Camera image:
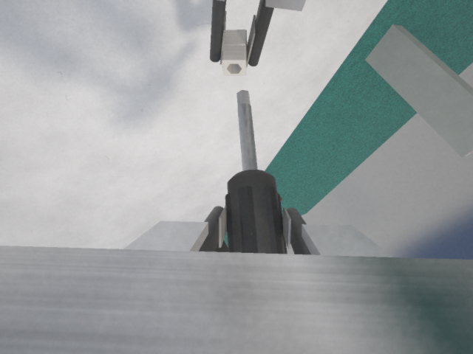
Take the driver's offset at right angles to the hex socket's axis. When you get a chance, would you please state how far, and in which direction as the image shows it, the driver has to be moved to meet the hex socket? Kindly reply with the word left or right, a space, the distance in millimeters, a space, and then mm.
left 5.6 mm
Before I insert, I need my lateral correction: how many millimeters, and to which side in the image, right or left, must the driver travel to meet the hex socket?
5.6 mm, left
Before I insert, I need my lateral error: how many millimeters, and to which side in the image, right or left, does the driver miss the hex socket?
5.6 mm, right
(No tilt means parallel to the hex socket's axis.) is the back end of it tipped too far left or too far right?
right
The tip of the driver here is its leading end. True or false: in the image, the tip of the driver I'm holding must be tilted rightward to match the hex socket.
True
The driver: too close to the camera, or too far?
Too far
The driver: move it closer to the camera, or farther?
Closer
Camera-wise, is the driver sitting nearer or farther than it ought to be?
farther
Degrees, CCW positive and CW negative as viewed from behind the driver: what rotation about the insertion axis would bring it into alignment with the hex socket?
20°
